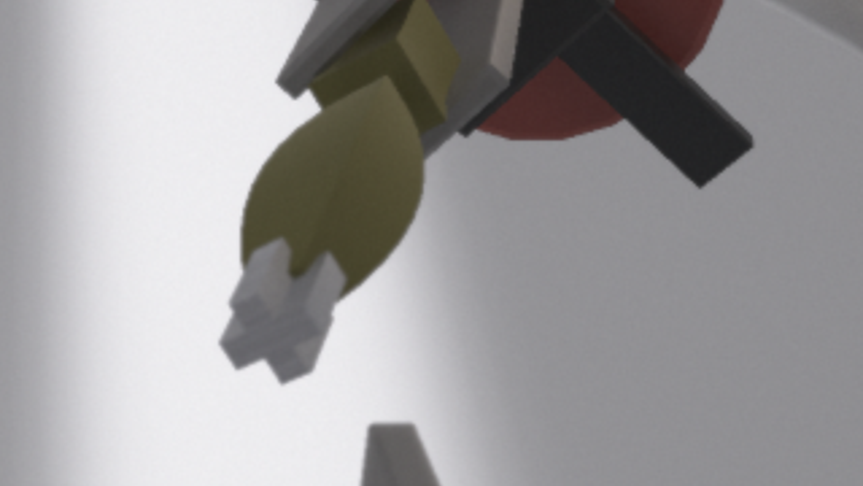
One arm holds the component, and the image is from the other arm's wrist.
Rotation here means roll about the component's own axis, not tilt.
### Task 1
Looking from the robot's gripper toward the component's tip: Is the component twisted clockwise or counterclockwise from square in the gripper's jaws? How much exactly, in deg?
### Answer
counterclockwise, 16°
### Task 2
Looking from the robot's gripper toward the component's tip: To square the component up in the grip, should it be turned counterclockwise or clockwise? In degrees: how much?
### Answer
clockwise, 16°
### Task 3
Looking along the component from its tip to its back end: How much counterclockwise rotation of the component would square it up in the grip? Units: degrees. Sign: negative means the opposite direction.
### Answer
16
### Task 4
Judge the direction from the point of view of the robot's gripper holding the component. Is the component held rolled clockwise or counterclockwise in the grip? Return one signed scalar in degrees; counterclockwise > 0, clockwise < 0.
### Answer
16
